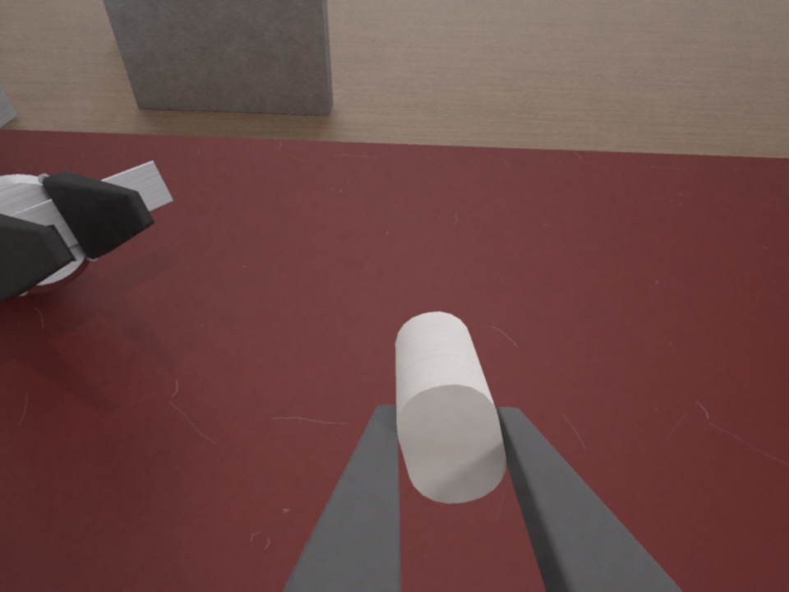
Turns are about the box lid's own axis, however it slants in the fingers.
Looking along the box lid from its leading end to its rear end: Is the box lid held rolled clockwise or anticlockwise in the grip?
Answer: clockwise
